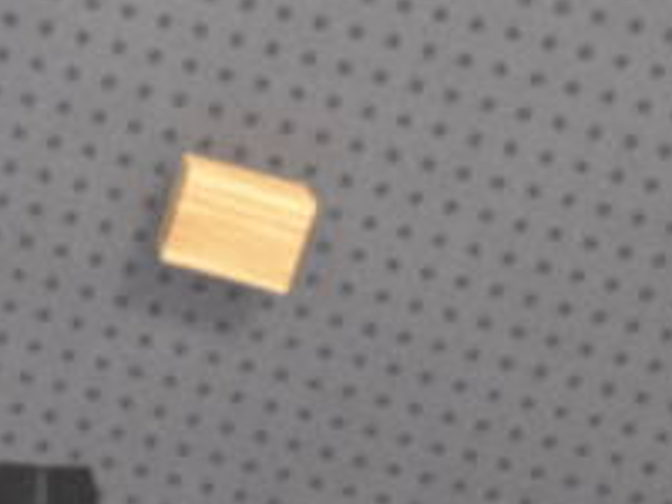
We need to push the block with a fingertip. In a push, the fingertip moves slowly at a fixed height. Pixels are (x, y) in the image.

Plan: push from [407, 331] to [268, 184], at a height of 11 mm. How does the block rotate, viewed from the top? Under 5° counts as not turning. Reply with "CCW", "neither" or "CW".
CCW
